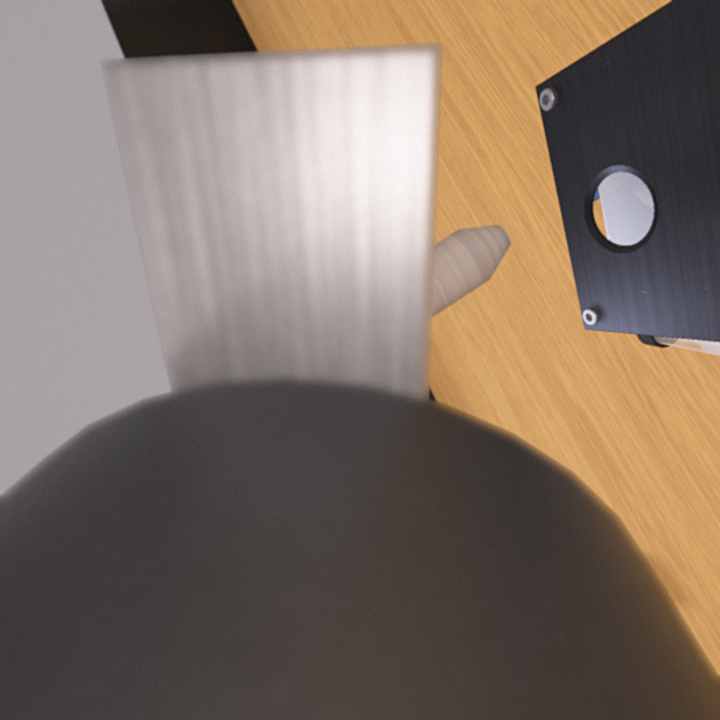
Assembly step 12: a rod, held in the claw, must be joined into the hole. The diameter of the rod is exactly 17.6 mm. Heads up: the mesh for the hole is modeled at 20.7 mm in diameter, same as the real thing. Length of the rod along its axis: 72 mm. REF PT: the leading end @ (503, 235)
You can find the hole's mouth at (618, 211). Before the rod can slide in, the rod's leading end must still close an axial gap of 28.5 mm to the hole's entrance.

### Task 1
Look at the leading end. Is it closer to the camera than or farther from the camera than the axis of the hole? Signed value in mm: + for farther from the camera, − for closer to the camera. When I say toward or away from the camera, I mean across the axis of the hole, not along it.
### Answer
+13.2
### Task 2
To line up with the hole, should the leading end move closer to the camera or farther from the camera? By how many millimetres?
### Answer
Closer, 13.2 mm
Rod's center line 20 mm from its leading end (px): (445, 273)
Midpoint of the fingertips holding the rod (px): (371, 319)
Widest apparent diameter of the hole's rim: 74 px
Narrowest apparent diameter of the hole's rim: 62 px
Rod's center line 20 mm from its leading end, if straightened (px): (445, 256)
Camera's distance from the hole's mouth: 15.7 cm
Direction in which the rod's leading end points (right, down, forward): [0.84, -0.55, -0.03]
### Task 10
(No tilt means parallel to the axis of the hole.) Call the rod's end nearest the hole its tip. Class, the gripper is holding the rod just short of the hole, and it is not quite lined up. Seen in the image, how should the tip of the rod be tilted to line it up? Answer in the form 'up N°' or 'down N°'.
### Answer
down 13.2°
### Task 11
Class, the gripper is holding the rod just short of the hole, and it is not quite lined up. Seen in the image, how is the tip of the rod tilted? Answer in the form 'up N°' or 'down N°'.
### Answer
up 13.2°
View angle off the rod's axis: 69.2 degrees
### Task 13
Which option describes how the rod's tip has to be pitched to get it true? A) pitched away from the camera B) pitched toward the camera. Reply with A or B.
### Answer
A
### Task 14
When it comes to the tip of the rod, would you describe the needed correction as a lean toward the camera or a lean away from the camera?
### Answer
Away
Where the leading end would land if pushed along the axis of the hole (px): (579, 208)
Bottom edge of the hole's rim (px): (627, 246)
